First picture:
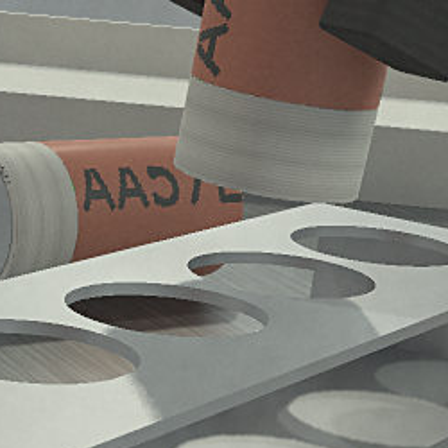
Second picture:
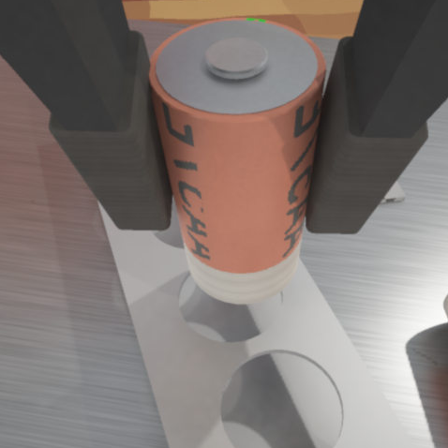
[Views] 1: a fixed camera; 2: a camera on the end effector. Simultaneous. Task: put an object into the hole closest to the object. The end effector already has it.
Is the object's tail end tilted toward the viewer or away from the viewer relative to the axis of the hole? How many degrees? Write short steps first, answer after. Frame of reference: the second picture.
If it were straight, the object would be seen about 38° from end-on
It's seen about 34° from end-on
Its tail end leans 38 - 34 = 4° toward the viewer, so its tip points away from the viewer
So: Toward, 4°
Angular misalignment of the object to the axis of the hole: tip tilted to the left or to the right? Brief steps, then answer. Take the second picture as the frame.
Tip at (243,256)
50 mm back along its center line: (236,62)
If it were straight, that would be at (249,49)
The difference has a component of 12.9 px to the left
At about 6.77 px/mm, that's 12.9 / 6.77 = 1.9 mm
Its tail end leans asin(1.9 / 50) = 2° that way, so its tip points to the right
So: Right
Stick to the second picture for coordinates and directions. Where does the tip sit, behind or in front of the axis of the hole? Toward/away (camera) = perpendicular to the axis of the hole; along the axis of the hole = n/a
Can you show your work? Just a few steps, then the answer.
The second picture: tip at (243,256), hole at (230,295)
The first picture: tip at (264,181), hole at (280,274)
Let g be the gap along the axis, d the offset away from the second picture's camera, and s the offset to the right in the second picture
s ≈ 2.9 mm
In the second picture it looks 9.2 mm out along the axis: 0.55 g + 0.83 d - 0.02 s = 9.2
In the first picture it looks 12.4 mm out along the axis: 0.97 g - 0.15 d + 0.17 s = 12.4
Solving: g = 12.7 mm, d = 2.7 mm
So: Behind
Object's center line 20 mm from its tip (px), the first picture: (295,37)
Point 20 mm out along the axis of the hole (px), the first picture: (300,132)
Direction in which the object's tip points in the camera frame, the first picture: [-0.15, 0.93, 0.34]
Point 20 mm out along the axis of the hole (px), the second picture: (230,244)
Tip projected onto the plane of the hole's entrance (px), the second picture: (242,286)
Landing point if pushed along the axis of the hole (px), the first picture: (252,270)
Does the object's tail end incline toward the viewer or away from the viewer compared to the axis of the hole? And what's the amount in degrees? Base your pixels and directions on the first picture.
Away, 1°
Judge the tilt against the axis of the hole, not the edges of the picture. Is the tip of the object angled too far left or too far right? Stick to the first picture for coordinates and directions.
Too far left
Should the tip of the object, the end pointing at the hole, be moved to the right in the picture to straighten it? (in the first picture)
Yes
